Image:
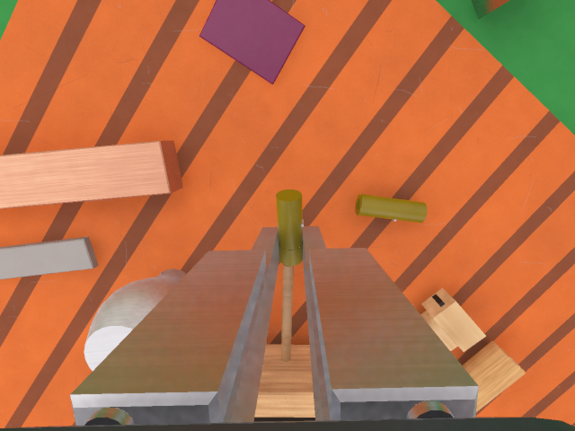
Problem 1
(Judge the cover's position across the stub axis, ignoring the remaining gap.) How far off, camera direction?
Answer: 5.7 mm too close to the camera.
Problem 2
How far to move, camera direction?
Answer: 5.7 mm away from the camera.
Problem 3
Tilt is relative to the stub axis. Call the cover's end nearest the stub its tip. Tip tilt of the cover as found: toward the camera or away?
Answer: As found, the tip is tilted 16° away from the camera.
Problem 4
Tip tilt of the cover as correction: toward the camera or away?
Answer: As correction, the tip should be tilted 16° toward the camera.
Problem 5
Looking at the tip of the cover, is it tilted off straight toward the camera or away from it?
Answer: Away
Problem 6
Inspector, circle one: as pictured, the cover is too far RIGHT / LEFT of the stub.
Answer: Right
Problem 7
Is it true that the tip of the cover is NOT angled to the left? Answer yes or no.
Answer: yes
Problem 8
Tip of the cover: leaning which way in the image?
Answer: Right
